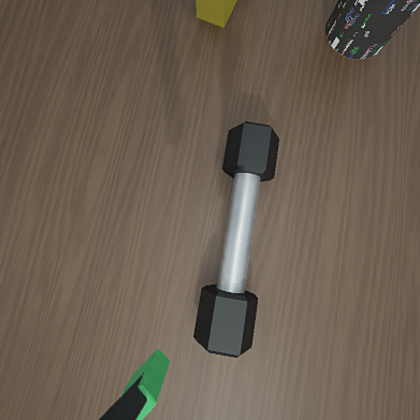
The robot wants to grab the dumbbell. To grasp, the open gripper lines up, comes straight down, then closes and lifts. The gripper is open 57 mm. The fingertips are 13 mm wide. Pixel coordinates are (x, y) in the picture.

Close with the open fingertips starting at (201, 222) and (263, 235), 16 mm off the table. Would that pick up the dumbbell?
Yes.
